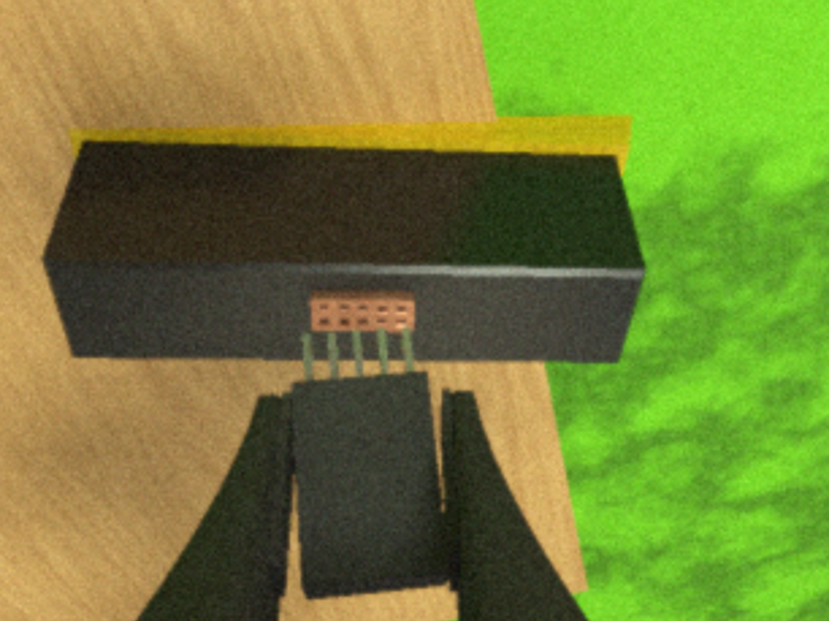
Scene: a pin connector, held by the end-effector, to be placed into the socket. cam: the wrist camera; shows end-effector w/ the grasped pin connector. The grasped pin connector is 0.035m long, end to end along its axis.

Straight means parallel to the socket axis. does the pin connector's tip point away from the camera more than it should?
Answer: no

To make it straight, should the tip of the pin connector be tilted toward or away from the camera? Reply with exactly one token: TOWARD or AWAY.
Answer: AWAY

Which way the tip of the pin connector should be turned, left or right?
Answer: It should be turned to the right.

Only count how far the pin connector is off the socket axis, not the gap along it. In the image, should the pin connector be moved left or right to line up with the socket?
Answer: Right

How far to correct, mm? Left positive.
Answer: -0.9 mm

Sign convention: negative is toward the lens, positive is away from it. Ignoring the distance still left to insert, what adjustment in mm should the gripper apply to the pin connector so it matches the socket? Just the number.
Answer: 26.9

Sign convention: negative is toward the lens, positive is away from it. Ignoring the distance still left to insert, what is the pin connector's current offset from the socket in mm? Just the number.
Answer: -26.9
